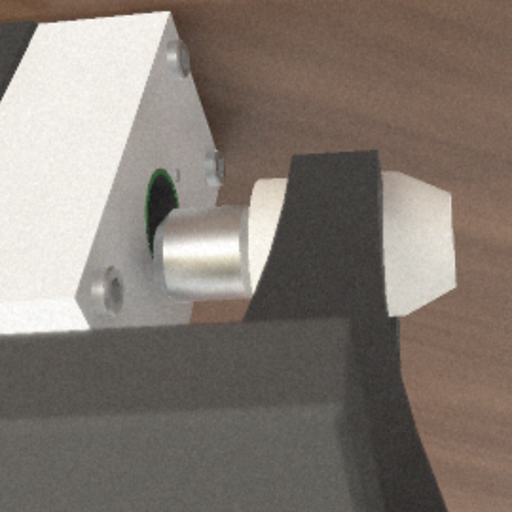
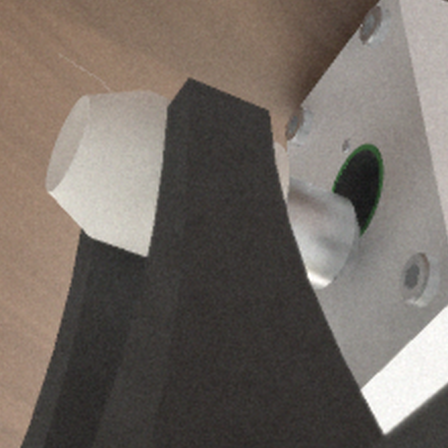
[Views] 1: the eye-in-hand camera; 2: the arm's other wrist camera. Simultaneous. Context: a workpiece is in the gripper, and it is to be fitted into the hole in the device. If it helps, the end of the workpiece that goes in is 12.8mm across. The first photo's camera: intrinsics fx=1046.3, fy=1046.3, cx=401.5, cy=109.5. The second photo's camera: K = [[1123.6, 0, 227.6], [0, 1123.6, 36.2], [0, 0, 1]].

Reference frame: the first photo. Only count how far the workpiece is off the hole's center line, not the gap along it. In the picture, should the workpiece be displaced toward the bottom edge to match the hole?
No
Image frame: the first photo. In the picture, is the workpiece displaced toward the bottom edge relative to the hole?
Yes
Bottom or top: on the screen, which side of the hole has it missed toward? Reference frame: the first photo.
bottom
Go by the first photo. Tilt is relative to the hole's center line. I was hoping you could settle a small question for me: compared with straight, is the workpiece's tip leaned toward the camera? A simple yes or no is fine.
Yes
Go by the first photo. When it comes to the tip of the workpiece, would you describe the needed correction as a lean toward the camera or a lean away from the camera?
Away
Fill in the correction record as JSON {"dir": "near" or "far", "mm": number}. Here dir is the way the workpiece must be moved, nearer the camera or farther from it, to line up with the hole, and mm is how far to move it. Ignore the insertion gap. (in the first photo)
{"dir": "far", "mm": 7.2}
